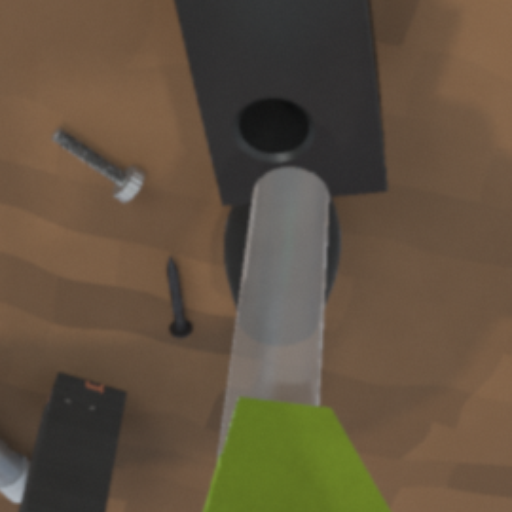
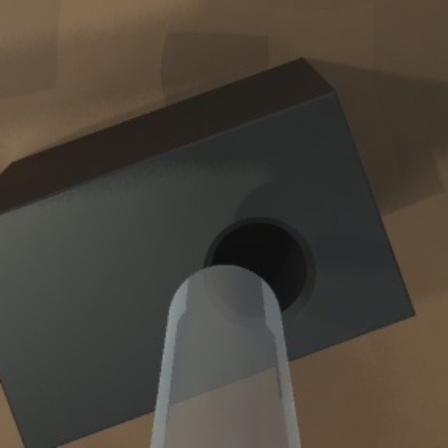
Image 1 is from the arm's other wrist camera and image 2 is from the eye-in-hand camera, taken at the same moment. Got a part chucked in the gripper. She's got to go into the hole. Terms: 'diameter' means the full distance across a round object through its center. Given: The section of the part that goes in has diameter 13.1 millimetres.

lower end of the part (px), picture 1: [291, 193]
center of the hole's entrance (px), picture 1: [273, 130]
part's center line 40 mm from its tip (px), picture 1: [275, 369]
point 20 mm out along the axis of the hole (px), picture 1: [269, 199]
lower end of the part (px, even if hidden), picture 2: [224, 316]
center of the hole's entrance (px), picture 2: [259, 273]
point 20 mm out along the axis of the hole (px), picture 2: [269, 328]
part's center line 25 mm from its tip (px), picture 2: [225, 432]
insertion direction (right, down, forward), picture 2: [-0.03, -0.03, 1.00]
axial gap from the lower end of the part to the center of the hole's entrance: 23.5 mm
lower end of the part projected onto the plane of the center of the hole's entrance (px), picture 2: [221, 252]
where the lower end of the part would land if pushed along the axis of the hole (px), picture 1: [294, 111]

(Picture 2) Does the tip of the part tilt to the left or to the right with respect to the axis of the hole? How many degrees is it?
right, 1°

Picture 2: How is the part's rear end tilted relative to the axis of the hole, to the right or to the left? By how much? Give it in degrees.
left, 1°

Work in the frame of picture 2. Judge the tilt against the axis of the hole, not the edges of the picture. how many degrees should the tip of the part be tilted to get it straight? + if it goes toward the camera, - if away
-2°

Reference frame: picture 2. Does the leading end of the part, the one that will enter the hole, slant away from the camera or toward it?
toward

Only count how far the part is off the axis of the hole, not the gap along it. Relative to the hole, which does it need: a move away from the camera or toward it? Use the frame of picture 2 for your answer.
away

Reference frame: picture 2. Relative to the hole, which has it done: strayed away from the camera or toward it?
toward

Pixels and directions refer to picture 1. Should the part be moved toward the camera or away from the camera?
away from the camera

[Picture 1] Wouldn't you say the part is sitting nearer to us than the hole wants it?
Yes

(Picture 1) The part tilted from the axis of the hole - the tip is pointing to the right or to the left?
right
